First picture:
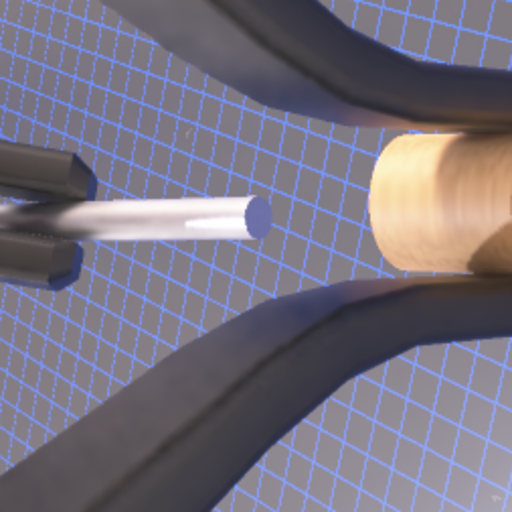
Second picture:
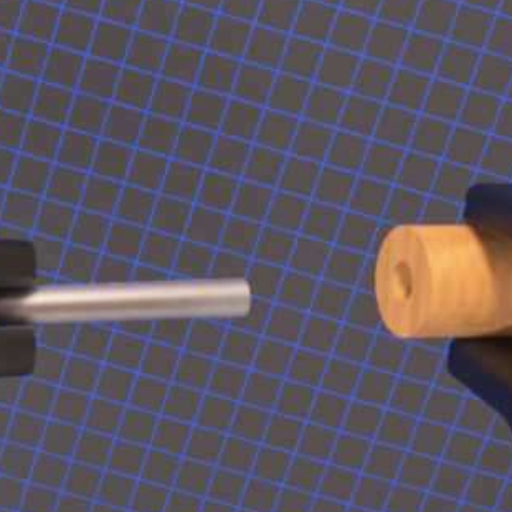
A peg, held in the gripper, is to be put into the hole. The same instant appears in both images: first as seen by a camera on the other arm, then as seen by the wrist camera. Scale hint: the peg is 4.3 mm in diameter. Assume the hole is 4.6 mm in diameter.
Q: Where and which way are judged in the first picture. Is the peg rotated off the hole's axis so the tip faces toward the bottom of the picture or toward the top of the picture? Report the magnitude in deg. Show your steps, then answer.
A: Tip at (258, 217)
30 mm back along its center line: (49, 222)
If it were straight, that would be at (50, 214)
The difference has a component of 7.4 px toward the bottom of the picture
At about 9.11 px/mm, that's 7.4 / 9.11 = 0.8 mm
Its back end leans asin(0.8 / 30) = 2° that way, so its tip points toward the top of the picture
=> 2 degrees up
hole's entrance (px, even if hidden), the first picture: (409, 202)
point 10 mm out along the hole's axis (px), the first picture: (324, 202)
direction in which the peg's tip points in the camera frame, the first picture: [0.84, -0.02, -0.53]
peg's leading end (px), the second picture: (242, 297)
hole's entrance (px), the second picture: (402, 281)
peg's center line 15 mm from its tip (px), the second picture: (110, 302)
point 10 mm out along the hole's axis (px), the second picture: (317, 282)
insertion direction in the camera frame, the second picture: [0.99, -0.01, 0.13]
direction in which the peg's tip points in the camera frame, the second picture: [0.99, -0.04, 0.12]
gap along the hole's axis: 18.4 mm
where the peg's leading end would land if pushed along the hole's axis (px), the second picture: (400, 295)
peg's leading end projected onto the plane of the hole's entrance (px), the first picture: (410, 220)
